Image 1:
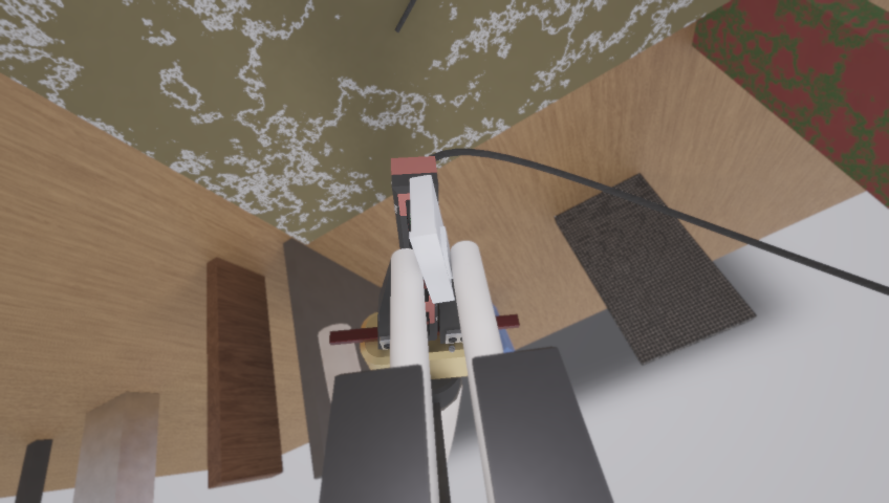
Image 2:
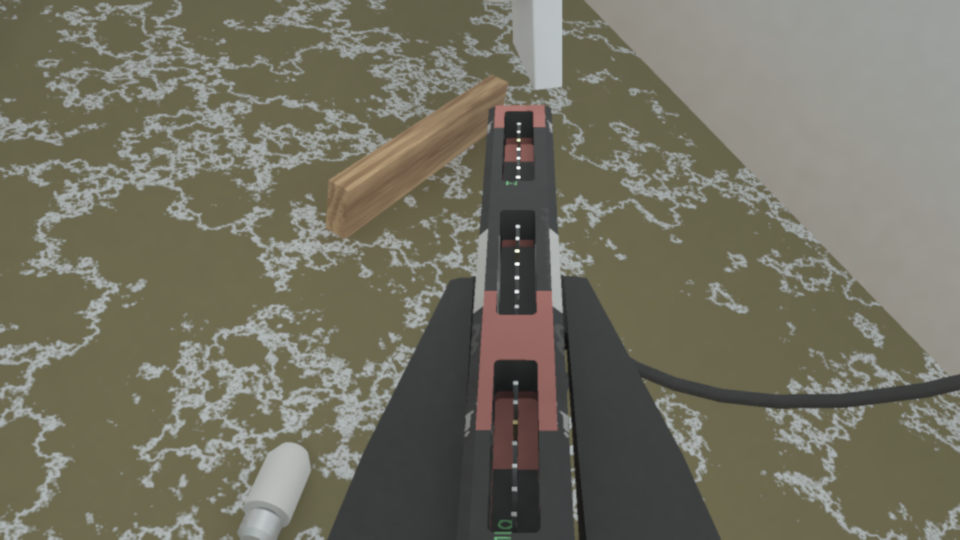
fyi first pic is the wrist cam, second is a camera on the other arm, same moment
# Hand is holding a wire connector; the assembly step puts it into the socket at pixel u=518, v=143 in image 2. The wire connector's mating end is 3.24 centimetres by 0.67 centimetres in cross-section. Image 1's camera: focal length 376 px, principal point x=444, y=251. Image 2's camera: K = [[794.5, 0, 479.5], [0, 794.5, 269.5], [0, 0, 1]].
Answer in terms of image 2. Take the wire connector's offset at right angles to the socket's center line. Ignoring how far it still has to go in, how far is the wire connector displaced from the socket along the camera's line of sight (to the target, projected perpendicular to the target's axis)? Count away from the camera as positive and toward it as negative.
+20.8 mm
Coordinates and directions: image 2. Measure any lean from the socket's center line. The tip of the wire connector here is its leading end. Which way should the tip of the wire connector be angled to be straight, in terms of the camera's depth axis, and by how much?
Away from the camera, 3°
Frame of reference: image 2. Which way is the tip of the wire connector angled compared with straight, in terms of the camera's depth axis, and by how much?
Toward the camera, 3°
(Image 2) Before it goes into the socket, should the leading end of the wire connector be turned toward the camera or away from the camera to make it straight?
away
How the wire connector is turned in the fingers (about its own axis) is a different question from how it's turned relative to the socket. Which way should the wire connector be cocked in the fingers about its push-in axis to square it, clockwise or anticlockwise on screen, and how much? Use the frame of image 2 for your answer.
clockwise, 5°
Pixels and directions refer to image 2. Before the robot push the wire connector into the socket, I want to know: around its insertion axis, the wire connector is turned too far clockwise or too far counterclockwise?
Too far counterclockwise
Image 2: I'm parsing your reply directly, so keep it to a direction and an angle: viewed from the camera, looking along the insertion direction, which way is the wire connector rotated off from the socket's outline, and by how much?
counterclockwise 10°
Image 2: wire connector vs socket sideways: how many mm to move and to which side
4.4 mm, left
